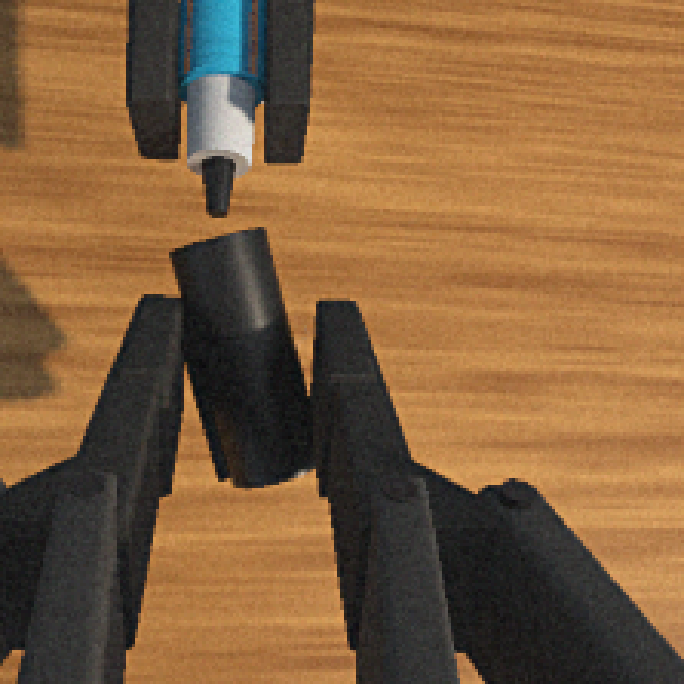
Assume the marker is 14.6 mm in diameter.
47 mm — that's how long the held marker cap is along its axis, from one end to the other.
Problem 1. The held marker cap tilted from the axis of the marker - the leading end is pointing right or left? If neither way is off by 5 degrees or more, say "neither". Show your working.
Leading end at [216, 239]
30 mm back along its center line: [256, 387]
If it were straight, that would be at [211, 391]
The difference has a component of 45.8 px right
At about 5.22 px/mm, that's 45.8 / 5.22 = 8.8 mm
Its rear end leans asin(8.8 / 30) = 17° that way, so its leading end points left
Answer: left

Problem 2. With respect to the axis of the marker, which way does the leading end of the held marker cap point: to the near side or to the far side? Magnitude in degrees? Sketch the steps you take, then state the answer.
If it were straight, the held marker cap would be seen about 68° from end-on
It's seen about 87° from end-on
Its rear end leans 87 - 68 = 19° to the far side, so its leading end points to the near side
Answer: near side, 19 degrees

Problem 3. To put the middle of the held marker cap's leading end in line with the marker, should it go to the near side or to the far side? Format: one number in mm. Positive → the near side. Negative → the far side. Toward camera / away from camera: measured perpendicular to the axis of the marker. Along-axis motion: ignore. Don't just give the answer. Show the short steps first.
Leading end at [216, 239], marker at [217, 213]
Gap along the axis ≈ 7.7 mm
Pushed straight on, it lands at [217, 202]
Its miss has a component of 11.3 px to the near side
Scale that way ≈ 2.06 px/mm
Offset = 11.3 / 2.06 = 5.5 mm
Answer: -5.5

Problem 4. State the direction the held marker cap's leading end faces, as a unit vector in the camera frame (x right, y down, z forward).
[-0.25, -0.96, -0.12]

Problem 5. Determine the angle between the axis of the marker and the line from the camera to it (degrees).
67 degrees

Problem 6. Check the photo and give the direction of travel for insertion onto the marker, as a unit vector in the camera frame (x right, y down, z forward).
[0.01, -0.97, 0.22]

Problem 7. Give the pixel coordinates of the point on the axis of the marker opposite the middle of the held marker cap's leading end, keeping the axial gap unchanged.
[216, 249]
